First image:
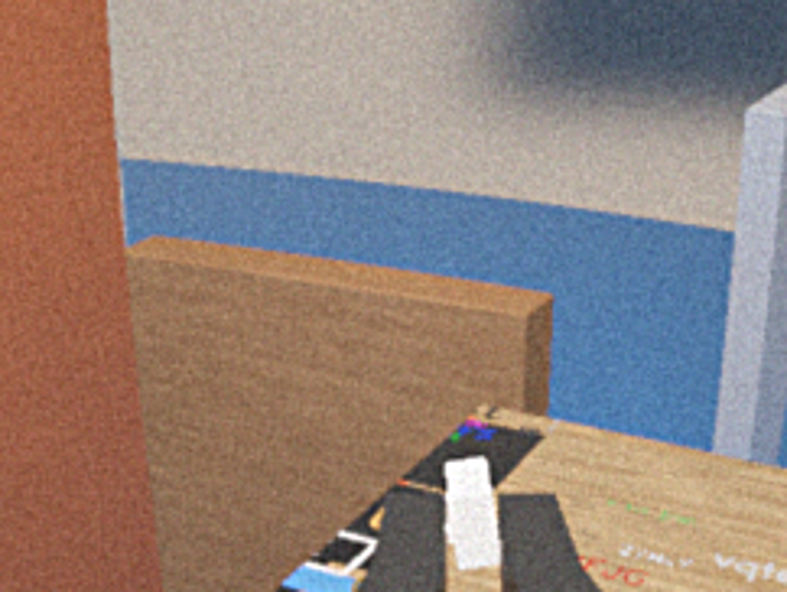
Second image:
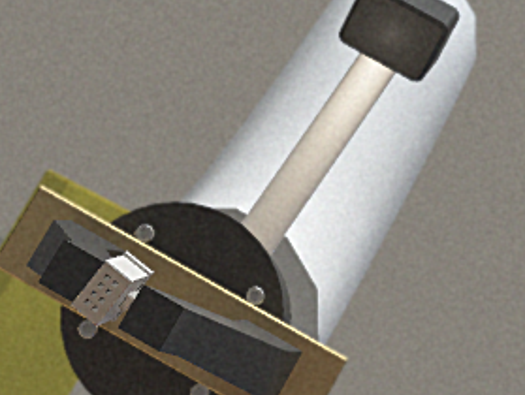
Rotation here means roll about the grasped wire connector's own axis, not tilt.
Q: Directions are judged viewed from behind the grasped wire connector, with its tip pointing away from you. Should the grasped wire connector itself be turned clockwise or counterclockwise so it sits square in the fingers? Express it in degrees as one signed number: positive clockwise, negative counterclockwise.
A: +9

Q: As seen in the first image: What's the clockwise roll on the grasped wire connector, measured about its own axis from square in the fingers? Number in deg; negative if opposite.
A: -9

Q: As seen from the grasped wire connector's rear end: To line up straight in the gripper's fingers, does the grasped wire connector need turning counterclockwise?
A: no

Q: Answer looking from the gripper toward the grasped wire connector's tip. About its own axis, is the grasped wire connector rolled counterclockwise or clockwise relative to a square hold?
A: counterclockwise
